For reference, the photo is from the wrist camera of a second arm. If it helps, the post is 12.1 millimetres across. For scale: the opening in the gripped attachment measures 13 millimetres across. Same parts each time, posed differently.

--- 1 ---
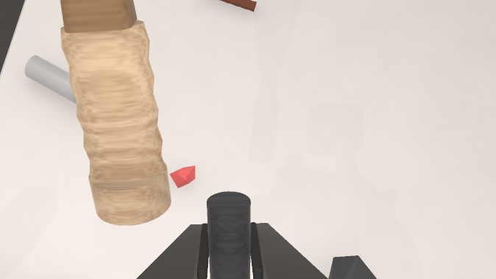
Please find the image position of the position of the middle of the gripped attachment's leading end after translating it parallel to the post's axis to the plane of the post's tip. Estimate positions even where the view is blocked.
(134, 207)

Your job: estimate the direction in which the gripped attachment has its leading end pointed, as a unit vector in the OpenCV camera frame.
[0.06, 0.84, 0.53]

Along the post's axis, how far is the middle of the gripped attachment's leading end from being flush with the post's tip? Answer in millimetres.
0.6 mm

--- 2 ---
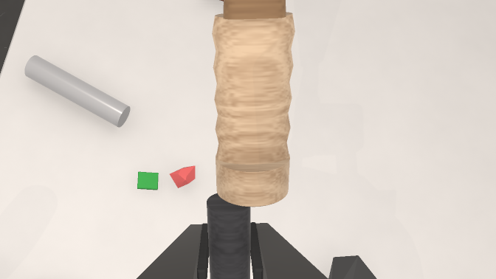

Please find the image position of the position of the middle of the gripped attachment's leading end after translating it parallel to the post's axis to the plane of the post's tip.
(252, 191)

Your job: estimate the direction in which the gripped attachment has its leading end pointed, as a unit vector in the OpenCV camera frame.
[0.03, 0.87, 0.50]

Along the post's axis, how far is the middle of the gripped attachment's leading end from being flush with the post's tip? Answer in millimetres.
0.5 mm

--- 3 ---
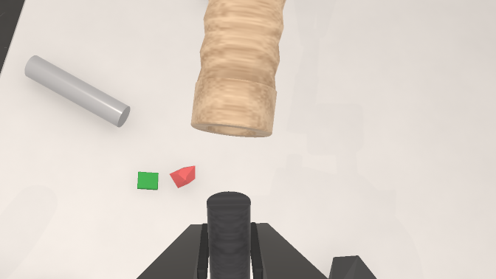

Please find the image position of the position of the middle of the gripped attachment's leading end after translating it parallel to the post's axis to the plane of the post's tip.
(232, 206)

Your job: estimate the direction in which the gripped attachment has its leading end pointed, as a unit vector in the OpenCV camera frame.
[-0.11, 0.99, 0.04]

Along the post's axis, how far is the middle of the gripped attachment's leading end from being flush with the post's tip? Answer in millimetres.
21.2 mm

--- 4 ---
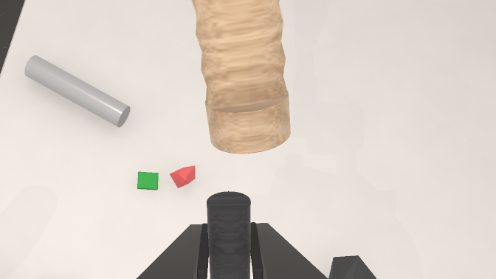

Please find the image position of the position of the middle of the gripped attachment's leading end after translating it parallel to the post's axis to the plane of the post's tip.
(250, 202)

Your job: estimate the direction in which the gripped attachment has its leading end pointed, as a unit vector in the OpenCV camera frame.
[0.13, 0.84, 0.53]

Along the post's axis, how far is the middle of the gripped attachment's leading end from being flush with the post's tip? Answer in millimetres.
18.9 mm

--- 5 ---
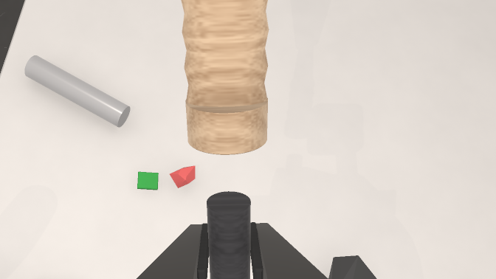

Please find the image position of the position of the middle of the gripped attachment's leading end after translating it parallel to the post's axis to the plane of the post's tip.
(228, 201)

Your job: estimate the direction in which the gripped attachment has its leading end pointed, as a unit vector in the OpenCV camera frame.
[0.03, 0.87, 0.50]

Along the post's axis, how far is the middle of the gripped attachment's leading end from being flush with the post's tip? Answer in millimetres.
17.9 mm

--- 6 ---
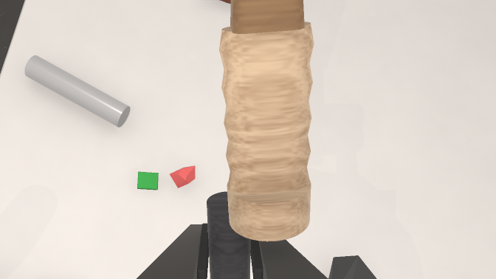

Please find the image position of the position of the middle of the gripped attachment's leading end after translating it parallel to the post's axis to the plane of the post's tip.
(269, 221)

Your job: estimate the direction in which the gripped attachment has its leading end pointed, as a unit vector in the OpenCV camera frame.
[0.07, 0.86, 0.50]

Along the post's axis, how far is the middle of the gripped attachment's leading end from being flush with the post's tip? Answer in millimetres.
0.5 mm

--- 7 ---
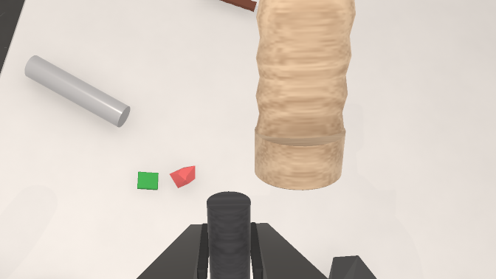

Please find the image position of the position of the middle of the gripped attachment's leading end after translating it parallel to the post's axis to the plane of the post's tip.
(294, 224)

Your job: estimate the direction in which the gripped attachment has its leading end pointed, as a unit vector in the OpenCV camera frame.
[0.03, 0.87, 0.49]

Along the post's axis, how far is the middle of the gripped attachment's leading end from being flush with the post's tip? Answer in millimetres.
14.5 mm

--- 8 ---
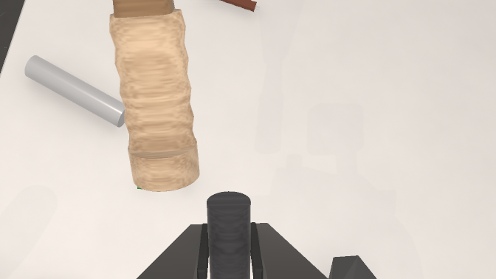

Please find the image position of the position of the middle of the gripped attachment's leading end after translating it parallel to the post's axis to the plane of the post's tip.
(166, 177)

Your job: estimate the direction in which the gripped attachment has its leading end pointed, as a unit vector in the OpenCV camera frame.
[0.06, 0.86, 0.51]

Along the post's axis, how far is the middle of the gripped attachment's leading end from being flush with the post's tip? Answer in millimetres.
0.5 mm
